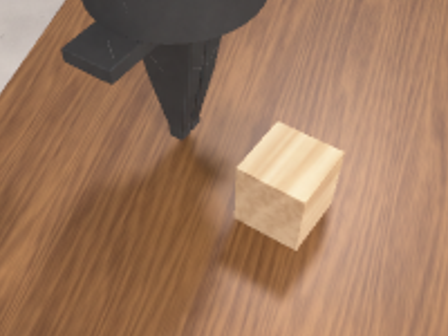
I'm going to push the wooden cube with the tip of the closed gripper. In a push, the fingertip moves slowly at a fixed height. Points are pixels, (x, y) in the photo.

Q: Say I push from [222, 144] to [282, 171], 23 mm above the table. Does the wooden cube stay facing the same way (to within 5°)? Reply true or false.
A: true
